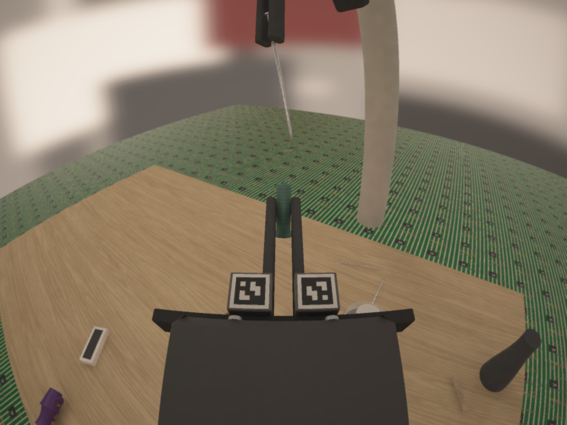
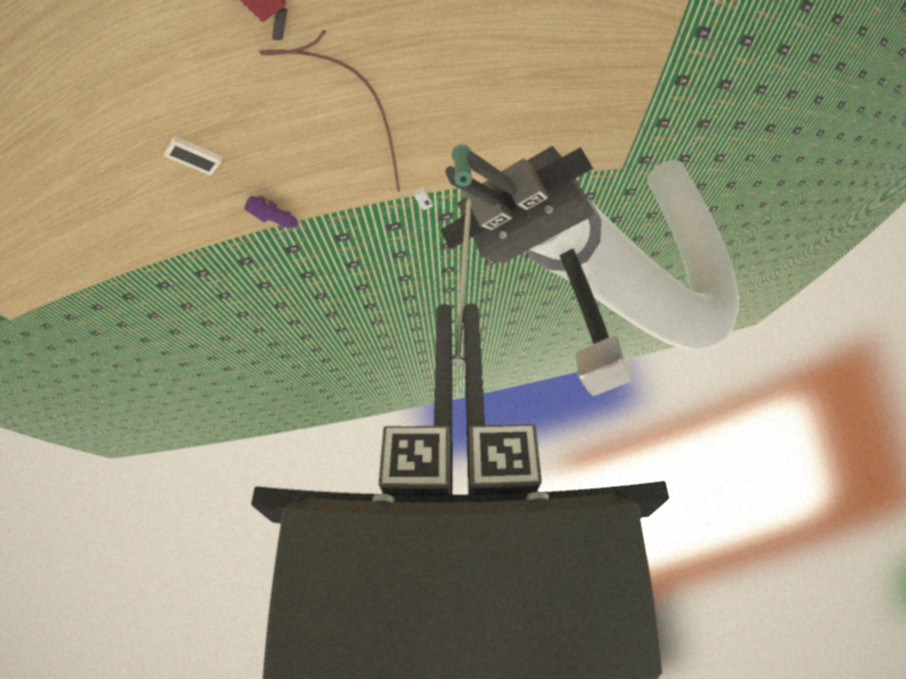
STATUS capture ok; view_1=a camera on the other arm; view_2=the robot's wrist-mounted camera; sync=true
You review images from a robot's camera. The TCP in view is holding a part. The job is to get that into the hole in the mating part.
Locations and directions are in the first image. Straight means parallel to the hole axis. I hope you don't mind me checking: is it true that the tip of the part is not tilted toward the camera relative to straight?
Yes
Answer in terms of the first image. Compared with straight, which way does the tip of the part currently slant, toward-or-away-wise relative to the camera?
Away from the camera
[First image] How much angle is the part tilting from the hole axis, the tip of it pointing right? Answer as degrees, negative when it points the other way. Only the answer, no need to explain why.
+11
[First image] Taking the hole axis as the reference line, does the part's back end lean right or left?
Left
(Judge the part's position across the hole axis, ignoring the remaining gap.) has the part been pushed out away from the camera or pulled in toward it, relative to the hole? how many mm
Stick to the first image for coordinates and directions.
pushed out away from the camera, 2.5 mm
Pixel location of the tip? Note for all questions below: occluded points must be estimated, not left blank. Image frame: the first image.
(291, 138)
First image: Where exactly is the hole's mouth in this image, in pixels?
(283, 183)
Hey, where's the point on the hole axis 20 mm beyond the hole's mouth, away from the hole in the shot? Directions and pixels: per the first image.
(284, 147)
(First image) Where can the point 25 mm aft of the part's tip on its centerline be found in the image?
(283, 94)
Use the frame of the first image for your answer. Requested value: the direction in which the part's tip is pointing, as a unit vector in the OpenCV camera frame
[0.17, 0.94, 0.29]
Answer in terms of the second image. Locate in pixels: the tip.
(469, 198)
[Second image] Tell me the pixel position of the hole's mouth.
(463, 179)
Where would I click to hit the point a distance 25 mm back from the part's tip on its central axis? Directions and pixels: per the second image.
(466, 241)
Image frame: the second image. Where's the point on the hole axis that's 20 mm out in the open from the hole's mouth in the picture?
(464, 200)
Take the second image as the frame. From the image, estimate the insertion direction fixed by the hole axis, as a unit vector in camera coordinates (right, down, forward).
[0.00, -0.76, 0.65]
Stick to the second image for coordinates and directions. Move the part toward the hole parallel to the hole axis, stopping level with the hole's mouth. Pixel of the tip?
(467, 171)
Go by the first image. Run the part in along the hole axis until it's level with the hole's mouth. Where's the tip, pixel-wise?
(291, 183)
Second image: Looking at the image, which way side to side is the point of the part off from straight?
Right
